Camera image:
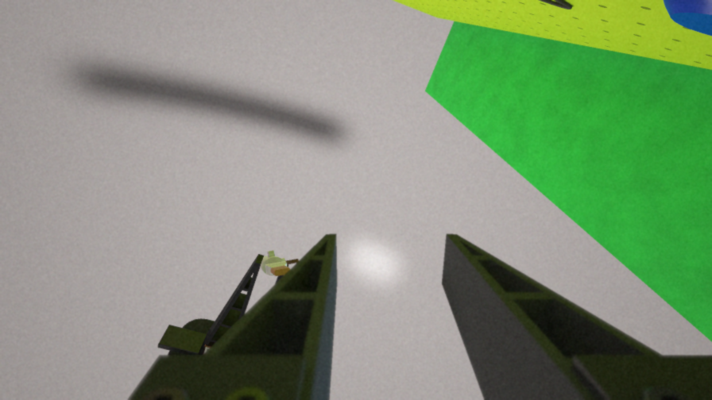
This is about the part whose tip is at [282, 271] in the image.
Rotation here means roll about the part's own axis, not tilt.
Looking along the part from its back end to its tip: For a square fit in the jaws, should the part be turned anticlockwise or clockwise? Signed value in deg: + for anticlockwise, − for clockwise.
26
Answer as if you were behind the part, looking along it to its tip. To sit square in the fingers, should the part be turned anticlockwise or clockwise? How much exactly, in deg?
anticlockwise, 26°
